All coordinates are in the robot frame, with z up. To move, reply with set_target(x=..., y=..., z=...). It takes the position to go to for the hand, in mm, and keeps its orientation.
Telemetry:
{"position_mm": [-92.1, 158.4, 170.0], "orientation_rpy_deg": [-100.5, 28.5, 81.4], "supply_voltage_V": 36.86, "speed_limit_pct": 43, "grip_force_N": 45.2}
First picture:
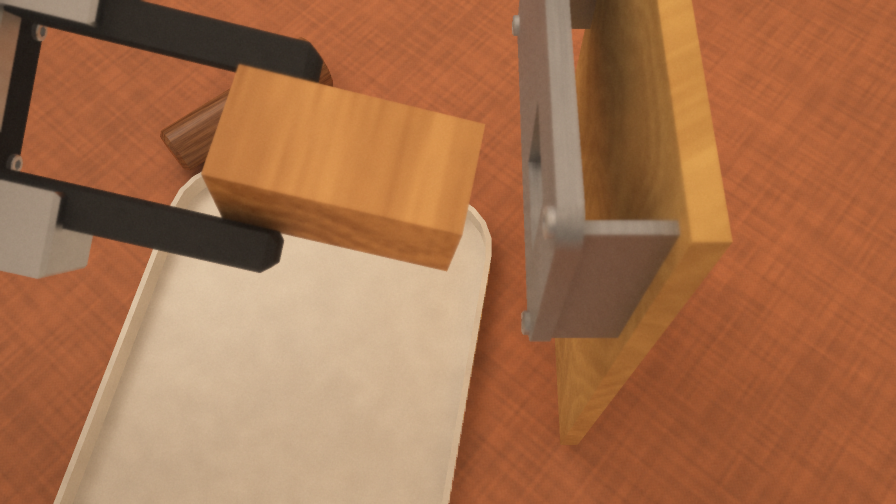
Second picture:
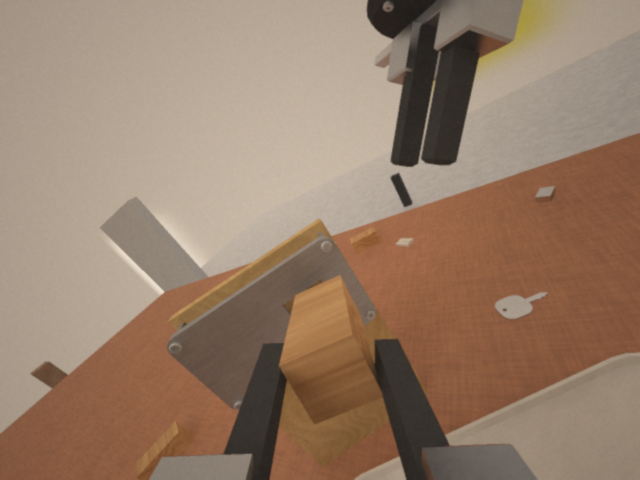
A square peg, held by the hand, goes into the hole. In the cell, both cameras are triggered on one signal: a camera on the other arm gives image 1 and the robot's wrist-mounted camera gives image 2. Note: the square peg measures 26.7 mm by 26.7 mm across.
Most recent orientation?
[-100.5, 28.5, 81.4]

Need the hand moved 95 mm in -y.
set_target(x=-92.1, y=63.4, z=170.0)
